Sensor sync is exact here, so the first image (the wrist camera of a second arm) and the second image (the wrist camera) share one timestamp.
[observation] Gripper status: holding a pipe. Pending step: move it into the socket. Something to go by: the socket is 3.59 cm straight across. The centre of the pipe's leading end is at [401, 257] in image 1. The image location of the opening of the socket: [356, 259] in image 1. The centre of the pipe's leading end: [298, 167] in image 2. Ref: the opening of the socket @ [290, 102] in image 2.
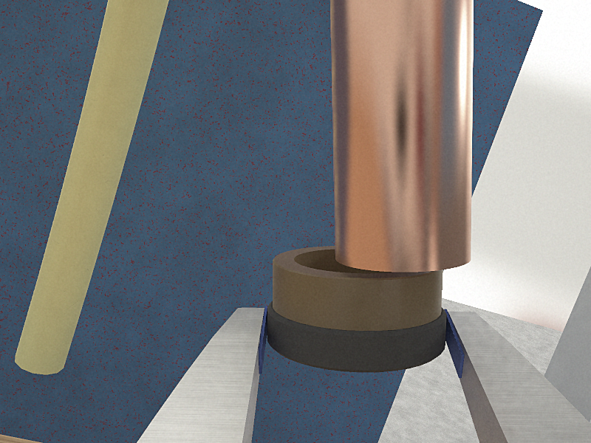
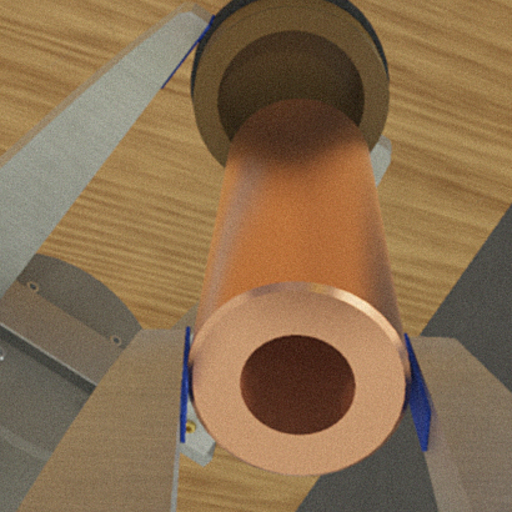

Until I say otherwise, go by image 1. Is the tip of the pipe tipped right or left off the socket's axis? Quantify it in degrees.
Right, 2°

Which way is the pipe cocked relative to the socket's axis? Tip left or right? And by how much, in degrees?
Right, 2°

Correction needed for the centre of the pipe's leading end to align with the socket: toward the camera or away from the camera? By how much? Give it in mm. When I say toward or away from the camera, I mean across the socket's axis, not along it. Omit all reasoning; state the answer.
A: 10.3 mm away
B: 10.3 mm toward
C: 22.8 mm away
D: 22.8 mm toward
A

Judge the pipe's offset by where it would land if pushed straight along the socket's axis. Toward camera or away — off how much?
10.3 mm toward the camera.

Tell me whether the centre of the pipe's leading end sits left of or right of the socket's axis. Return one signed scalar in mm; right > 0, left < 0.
12.2
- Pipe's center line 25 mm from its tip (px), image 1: [401, 162]
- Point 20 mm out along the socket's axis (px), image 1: [358, 189]
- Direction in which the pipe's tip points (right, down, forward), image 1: [0.03, 0.99, 0.14]
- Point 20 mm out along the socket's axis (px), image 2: [293, 128]
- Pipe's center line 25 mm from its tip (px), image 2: [298, 204]
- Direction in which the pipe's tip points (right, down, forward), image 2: [0.12, -0.33, 0.94]
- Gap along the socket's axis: 3.1 mm
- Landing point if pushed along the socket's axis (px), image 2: [297, 162]
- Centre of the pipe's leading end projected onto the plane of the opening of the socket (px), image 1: [401, 268]
